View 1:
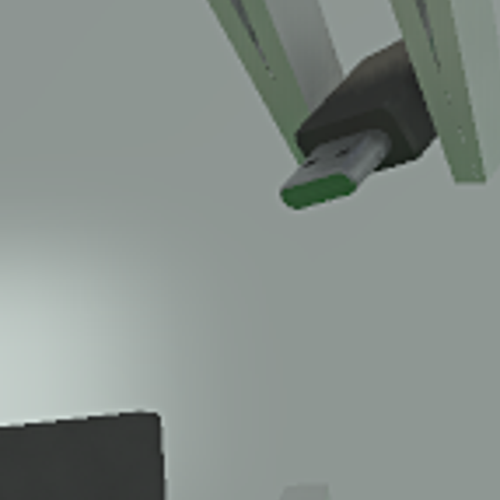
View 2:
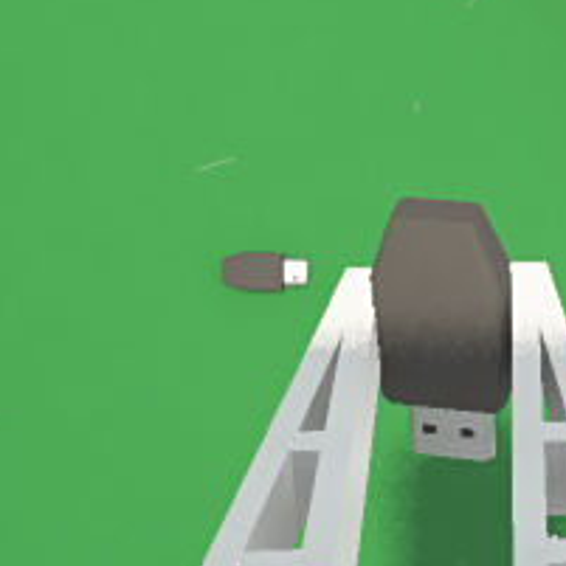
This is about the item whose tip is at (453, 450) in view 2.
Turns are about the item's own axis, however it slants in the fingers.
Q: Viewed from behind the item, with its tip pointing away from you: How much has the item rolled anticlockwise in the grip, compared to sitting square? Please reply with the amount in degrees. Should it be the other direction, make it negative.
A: -13
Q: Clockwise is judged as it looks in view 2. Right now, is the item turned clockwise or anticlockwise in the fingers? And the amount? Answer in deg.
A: clockwise, 13°
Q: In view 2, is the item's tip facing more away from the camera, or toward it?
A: away
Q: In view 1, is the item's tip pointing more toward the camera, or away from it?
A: toward
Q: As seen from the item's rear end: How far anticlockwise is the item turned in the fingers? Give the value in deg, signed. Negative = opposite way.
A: -13
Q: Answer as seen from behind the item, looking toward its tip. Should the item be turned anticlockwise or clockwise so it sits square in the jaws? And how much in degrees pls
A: anticlockwise, 13°
